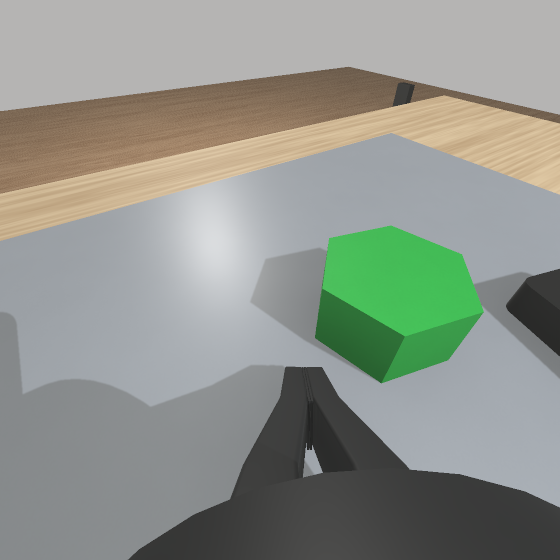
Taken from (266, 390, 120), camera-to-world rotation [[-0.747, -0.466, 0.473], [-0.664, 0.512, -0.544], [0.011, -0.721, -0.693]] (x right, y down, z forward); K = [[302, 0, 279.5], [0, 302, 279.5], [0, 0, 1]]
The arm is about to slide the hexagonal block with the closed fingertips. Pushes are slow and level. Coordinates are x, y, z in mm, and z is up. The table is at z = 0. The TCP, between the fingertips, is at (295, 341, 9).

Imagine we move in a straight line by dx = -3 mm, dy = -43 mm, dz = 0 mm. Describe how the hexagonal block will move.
It slides along with almost no turn.
